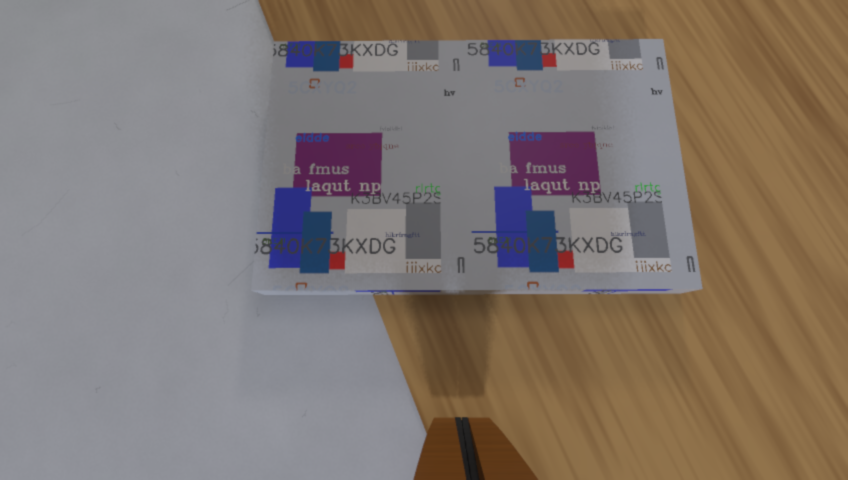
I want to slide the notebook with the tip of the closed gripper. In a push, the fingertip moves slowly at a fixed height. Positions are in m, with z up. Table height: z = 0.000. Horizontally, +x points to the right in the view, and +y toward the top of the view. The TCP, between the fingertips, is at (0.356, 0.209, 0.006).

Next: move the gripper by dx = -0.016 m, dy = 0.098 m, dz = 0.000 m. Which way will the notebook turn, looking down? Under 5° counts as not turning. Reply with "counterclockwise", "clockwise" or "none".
clockwise

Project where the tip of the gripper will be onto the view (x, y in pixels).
(407, 119)

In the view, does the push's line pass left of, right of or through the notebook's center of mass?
Left of it

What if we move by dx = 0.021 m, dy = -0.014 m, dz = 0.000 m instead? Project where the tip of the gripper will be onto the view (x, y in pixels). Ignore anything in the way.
(537, 475)
